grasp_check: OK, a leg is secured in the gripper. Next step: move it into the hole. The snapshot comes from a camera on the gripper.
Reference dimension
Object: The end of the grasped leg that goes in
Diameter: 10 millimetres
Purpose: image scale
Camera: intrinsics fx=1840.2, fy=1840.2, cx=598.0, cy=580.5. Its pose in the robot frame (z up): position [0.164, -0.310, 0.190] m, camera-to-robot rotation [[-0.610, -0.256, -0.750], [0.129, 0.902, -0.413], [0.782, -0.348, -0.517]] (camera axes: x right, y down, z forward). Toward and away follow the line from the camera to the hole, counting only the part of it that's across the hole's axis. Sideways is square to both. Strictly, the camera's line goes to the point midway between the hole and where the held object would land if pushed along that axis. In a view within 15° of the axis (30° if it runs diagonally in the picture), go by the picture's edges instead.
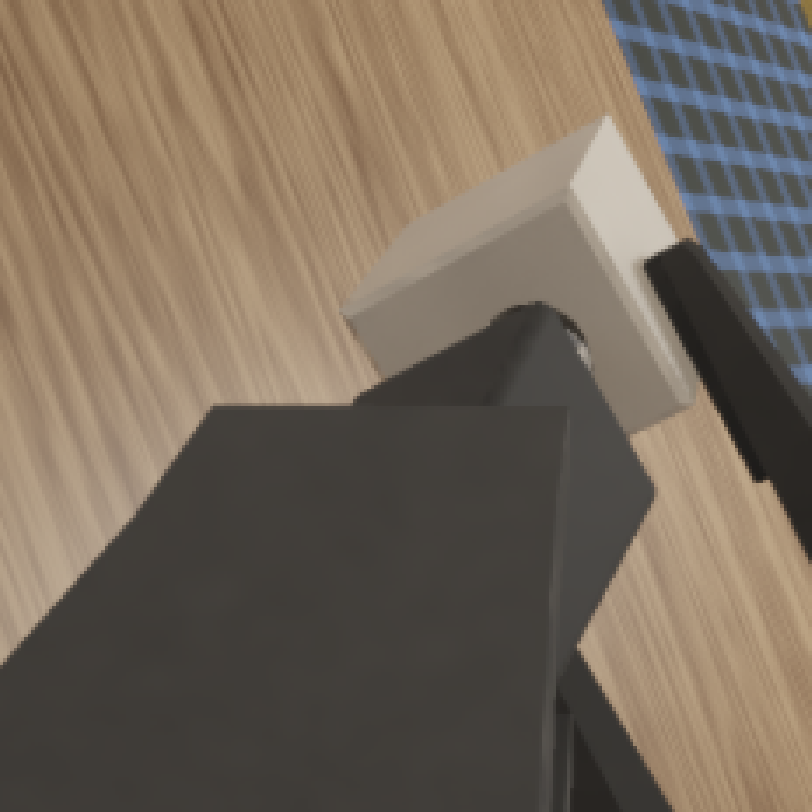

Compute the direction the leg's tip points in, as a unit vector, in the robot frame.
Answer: [-0.65, -0.72, -0.22]
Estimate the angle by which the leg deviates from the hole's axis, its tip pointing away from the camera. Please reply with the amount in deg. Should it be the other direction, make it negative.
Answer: 1
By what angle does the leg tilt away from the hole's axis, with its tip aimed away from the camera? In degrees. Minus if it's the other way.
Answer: 1
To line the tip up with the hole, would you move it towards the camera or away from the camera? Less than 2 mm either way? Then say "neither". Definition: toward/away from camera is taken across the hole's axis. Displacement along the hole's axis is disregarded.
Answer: neither
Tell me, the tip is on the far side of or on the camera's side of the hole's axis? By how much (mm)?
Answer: camera's side, 0.9 mm
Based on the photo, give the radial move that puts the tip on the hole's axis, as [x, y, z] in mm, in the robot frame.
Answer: [0.8, -0.2, -1.5]
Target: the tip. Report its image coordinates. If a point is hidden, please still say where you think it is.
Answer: [545, 369]
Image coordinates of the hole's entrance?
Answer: [533, 358]
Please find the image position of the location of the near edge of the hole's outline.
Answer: [555, 308]
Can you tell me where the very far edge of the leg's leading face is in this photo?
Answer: [527, 412]
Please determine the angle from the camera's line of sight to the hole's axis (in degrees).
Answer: 20 degrees
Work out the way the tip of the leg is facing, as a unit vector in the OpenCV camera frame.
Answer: [0.13, -0.41, 0.90]
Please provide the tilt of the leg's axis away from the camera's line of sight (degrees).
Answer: 20 degrees
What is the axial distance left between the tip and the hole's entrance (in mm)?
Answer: 4.1 mm
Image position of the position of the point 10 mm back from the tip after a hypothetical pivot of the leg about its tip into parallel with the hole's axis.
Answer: [531, 405]
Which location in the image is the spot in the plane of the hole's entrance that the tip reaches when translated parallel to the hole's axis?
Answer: [551, 356]
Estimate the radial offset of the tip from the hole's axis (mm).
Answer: 1.8 mm
